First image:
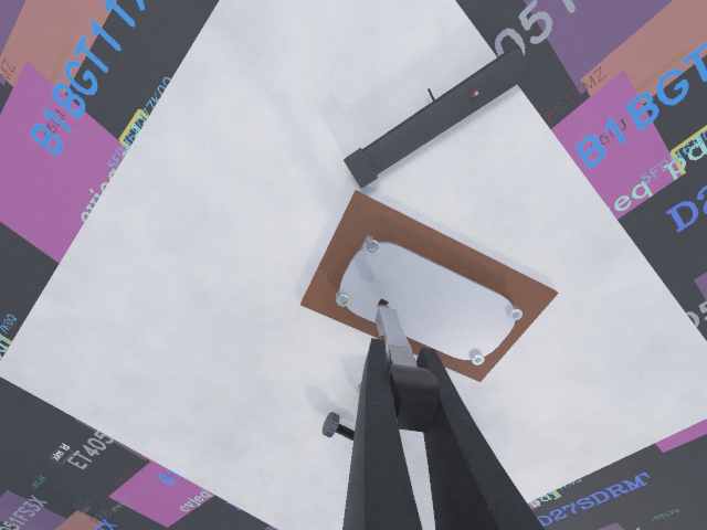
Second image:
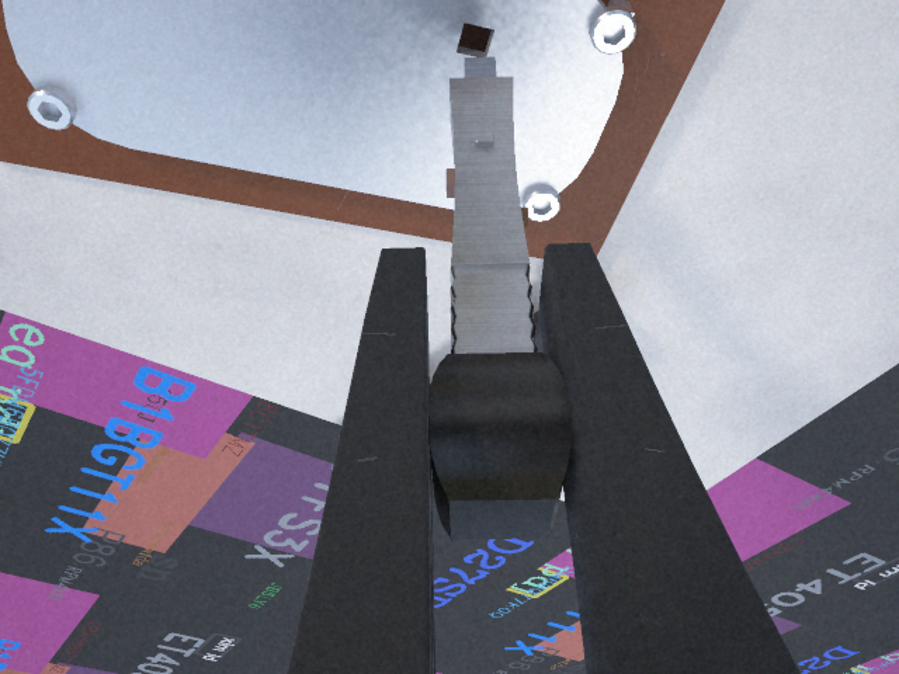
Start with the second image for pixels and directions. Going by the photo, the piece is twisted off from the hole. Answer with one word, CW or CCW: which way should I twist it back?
CW
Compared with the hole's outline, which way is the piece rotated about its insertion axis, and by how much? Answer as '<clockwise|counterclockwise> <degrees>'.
counterclockwise 16
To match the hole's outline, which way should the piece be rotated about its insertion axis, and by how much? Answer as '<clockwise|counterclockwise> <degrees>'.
clockwise 16
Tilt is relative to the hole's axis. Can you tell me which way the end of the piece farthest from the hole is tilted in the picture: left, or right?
Left
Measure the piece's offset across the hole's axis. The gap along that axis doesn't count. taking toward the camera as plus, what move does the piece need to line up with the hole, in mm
+1 mm
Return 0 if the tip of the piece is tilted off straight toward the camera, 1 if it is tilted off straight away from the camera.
0
